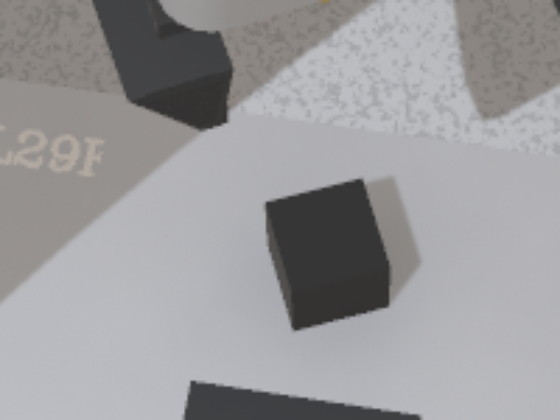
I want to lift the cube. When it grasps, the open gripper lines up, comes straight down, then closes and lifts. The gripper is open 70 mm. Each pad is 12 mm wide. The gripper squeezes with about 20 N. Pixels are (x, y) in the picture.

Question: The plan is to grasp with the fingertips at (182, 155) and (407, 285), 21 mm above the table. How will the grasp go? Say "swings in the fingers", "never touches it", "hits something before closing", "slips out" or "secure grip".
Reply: secure grip
